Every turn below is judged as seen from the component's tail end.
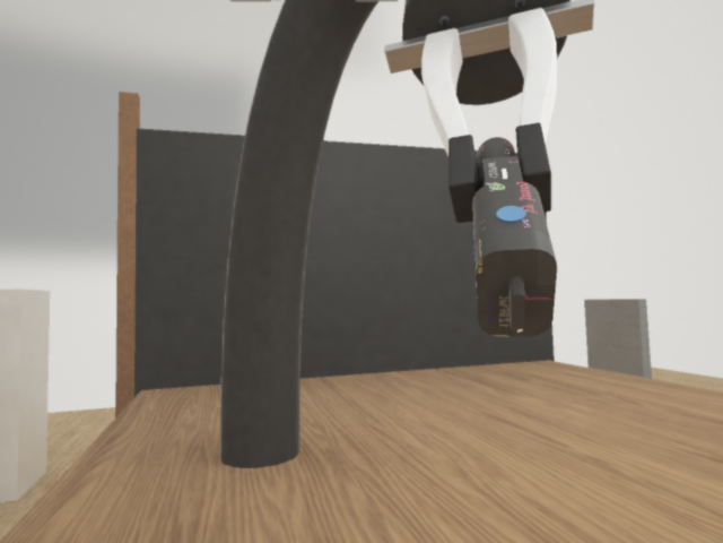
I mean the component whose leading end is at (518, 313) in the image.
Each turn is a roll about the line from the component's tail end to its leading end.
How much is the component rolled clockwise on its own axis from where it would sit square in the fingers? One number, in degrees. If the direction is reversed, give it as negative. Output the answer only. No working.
-5.1
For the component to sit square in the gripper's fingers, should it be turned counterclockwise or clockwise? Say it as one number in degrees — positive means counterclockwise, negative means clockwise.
-5.1
